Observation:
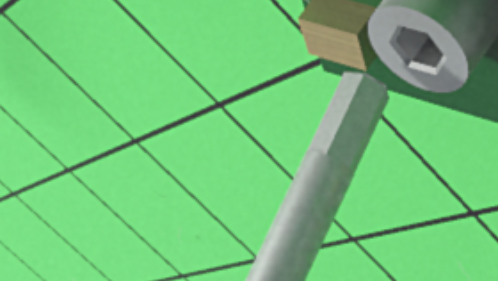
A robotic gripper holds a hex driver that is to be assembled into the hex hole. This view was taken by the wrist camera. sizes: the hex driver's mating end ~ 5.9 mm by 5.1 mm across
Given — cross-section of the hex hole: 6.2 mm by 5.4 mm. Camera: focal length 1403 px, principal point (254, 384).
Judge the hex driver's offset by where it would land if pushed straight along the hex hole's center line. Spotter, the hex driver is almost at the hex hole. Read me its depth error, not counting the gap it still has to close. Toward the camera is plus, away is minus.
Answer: -2.6 mm
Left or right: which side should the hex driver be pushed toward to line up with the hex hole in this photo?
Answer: right
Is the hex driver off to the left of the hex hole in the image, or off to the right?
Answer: It's off to the left.
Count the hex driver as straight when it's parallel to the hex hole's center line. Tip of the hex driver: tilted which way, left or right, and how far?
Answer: 10.3° to the left
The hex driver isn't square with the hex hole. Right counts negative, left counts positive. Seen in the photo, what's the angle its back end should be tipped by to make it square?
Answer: 10.3°
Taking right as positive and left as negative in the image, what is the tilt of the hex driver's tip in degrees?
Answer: -10.3°
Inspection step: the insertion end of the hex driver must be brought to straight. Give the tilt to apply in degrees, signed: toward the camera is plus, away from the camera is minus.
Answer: -13.4°
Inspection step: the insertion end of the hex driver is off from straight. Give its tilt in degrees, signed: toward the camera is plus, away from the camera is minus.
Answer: 13.4°
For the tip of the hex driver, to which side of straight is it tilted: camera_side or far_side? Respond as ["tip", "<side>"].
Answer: ["tip", "camera_side"]
